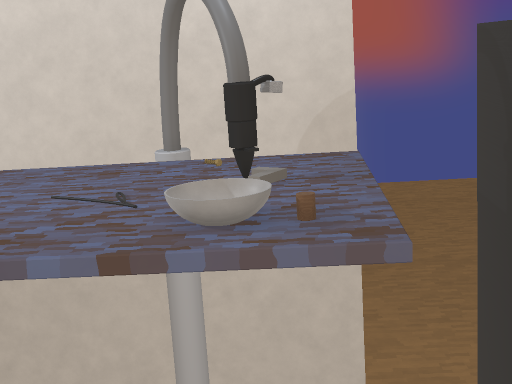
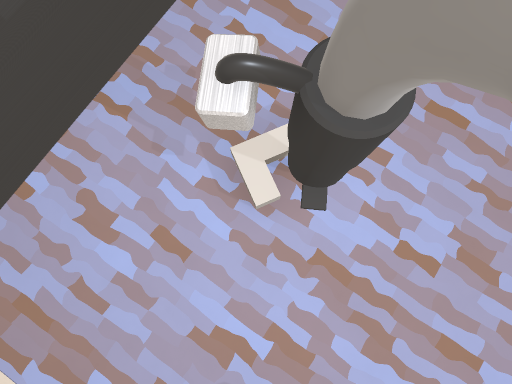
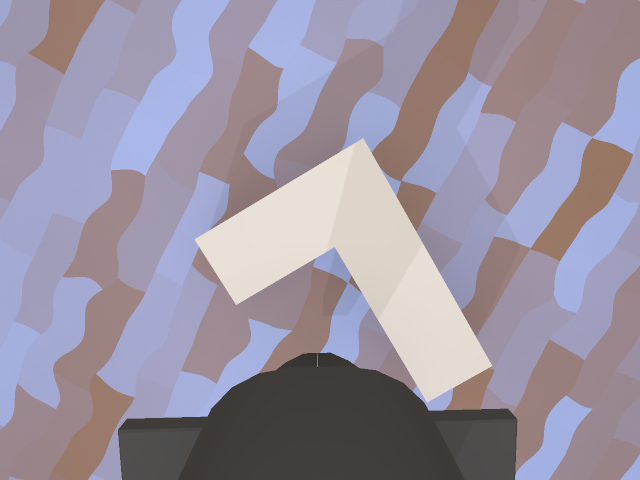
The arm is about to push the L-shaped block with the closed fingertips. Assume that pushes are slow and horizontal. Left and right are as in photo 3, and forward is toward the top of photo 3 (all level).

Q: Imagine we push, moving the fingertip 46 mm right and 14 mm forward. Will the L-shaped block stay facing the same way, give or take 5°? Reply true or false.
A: false
